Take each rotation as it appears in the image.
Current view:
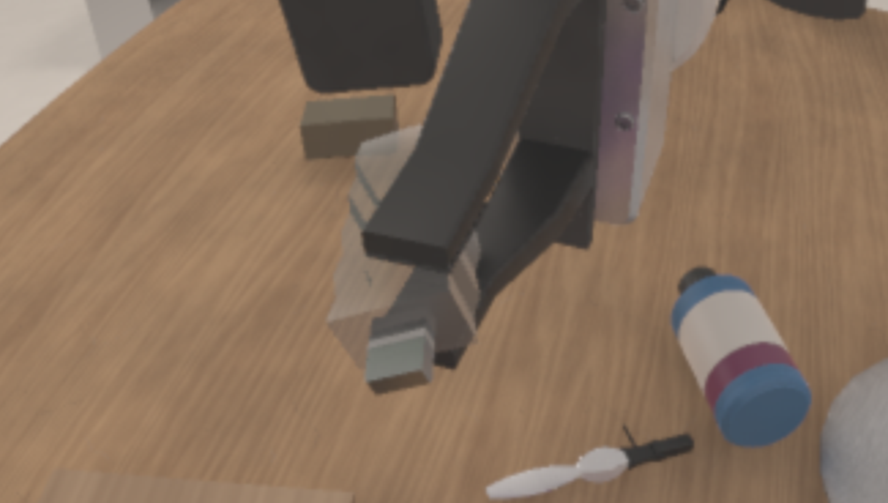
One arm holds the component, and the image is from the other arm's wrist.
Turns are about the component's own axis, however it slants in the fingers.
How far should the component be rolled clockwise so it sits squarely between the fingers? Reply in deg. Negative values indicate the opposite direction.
18
